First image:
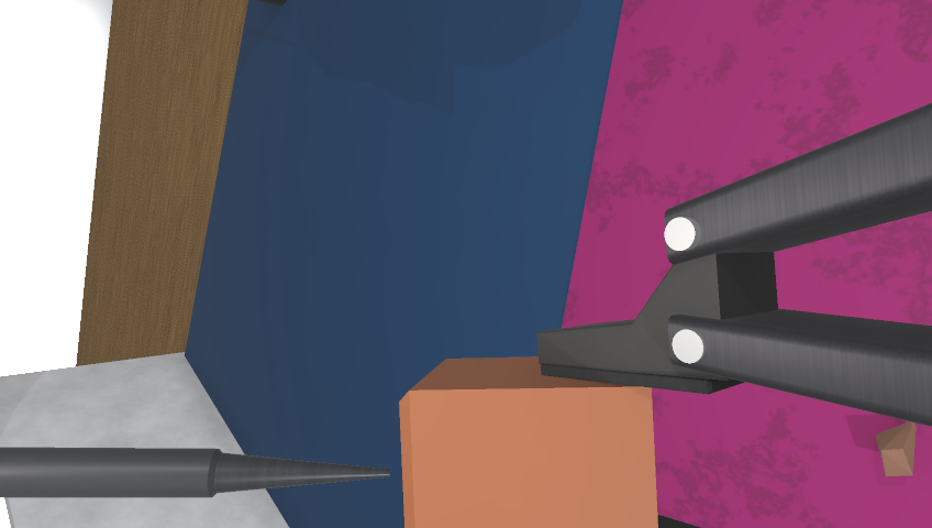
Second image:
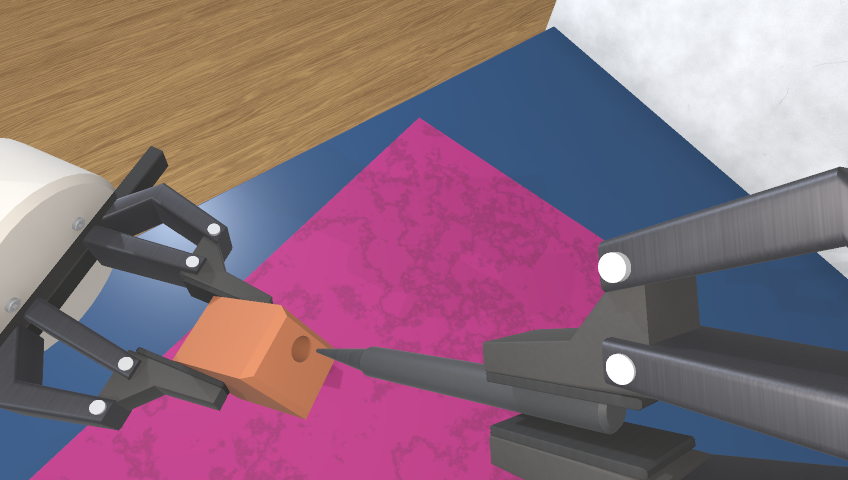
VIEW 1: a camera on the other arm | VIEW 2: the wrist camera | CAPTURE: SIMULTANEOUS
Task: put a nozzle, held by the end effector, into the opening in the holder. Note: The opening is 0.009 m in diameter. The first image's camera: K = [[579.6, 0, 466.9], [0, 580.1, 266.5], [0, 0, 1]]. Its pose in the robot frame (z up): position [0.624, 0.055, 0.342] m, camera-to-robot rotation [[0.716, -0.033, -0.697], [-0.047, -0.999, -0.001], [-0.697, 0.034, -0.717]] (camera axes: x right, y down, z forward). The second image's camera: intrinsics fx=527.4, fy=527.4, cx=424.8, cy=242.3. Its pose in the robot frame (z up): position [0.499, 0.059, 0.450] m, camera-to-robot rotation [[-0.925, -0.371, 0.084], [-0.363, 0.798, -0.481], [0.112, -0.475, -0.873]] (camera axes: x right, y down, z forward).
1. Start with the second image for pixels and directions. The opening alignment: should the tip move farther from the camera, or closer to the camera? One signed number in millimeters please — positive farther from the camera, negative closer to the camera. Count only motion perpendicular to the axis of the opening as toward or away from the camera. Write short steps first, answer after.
The second image: tip at (318, 350), opening at (301, 349)
The first image: tip at (389, 473), opening at (419, 470)
Let g be the gap along the axis, d the offset away from the second image's camera, and s the offset downward in the second image
s ≈ -0.5 mm
In the second image it looks 5.4 mm out along the axis: 0.68 g + 0.73 d = 5.4
In the first image it looks 5.8 mm out along the axis: 0.97 g - 0.23 d = 5.8
Solving: g = 6.3 mm, d = 1.5 mm
Answer: -1.5
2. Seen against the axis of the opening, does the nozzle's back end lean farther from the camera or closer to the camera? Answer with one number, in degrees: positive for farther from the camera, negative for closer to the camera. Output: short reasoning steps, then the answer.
Tip at (318, 350)
50 mm back along its center line: (410, 369)
If it were straight, that would be at (441, 375)
The difference has a component of 26.9 px closer to the camera
At about 2.04 px/mm, that's 26.9 / 2.04 = 13.2 mm
Its back end leans asin(13.2 / 50) = 15° that way, so its tip points farther from the camera
Answer: -15
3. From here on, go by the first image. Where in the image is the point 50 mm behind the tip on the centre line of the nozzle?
(116, 472)
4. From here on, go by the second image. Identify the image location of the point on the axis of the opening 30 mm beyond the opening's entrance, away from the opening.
(367, 362)
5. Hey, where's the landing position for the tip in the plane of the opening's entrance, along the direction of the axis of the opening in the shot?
(305, 348)
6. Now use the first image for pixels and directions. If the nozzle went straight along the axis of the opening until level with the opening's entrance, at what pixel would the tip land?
(421, 473)
